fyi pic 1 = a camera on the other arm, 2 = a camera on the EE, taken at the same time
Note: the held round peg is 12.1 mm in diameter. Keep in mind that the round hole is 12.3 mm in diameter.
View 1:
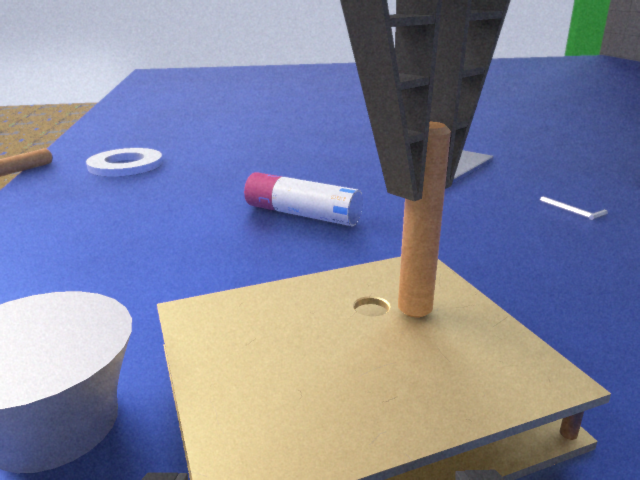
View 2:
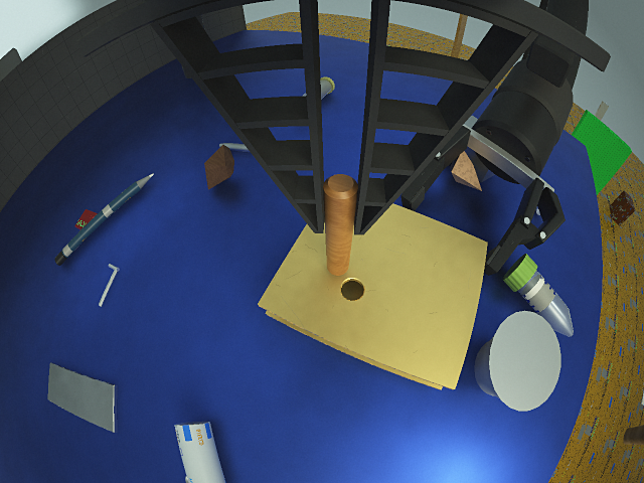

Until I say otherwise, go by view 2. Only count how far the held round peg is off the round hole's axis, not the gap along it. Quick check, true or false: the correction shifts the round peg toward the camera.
True
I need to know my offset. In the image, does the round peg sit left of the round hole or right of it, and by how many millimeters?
Left of it, 9.4 mm
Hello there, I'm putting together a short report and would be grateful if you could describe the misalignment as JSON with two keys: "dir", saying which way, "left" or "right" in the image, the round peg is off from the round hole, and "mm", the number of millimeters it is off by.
{"dir": "left", "mm": 9.4}
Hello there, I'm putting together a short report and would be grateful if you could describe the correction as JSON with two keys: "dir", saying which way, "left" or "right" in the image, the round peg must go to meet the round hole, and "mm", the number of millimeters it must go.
{"dir": "right", "mm": 9.4}
